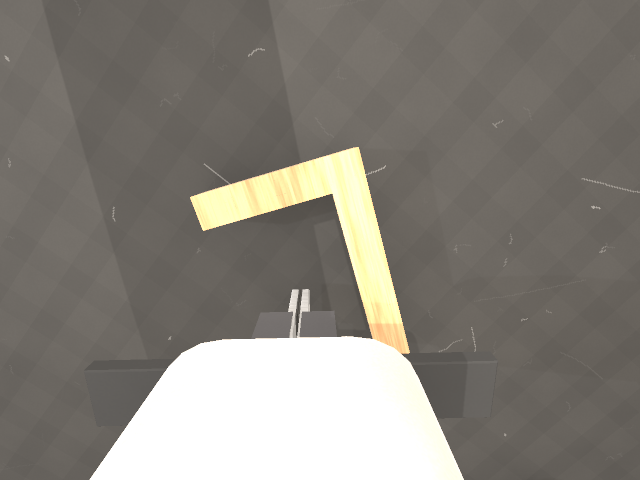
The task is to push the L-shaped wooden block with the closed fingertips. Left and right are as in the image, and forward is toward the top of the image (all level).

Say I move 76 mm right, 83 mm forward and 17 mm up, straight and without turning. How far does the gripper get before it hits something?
About 24 mm

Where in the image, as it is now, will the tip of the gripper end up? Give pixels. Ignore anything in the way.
(495, 129)
